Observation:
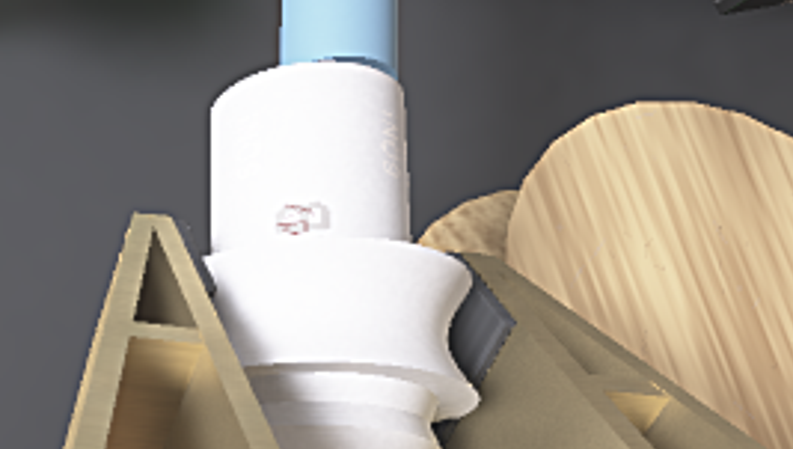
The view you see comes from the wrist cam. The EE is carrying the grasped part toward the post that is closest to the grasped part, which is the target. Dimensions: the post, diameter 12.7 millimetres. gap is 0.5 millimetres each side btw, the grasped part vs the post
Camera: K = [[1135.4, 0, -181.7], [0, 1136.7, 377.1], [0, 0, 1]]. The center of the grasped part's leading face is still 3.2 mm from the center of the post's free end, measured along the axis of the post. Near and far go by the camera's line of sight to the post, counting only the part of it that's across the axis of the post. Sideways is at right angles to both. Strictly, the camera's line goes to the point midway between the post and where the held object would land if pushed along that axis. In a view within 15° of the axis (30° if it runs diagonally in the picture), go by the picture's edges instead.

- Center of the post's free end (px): [337, 85]
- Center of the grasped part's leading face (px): [304, 108]
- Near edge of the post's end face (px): [338, 56]
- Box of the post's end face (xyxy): [279, 56, 396, 112]
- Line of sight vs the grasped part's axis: 61.3°
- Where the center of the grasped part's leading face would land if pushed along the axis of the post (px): [305, 84]
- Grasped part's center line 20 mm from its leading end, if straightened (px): [301, 265]

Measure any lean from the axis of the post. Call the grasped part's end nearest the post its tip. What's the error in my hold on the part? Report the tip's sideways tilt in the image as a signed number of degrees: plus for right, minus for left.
-2.0°

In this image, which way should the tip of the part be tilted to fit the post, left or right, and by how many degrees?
Right, 2.0 degrees
